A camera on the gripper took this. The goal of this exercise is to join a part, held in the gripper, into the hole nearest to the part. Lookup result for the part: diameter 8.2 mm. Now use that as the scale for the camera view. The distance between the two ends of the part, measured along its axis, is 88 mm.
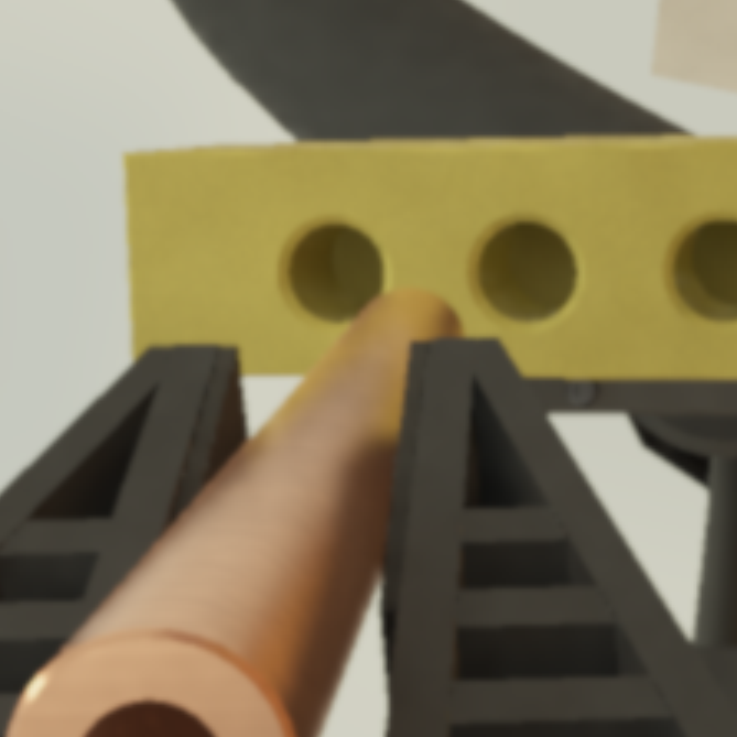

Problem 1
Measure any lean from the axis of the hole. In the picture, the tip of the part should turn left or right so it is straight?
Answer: right

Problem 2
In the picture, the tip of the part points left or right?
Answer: left

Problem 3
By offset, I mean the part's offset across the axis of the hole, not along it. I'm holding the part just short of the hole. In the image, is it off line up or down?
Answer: down

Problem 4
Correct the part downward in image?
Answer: No

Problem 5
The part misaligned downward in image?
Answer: Yes

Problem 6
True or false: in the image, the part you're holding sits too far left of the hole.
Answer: True

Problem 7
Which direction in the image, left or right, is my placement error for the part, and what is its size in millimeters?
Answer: Left, 3.4 mm

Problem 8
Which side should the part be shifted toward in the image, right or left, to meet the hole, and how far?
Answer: Right, 3.4 mm
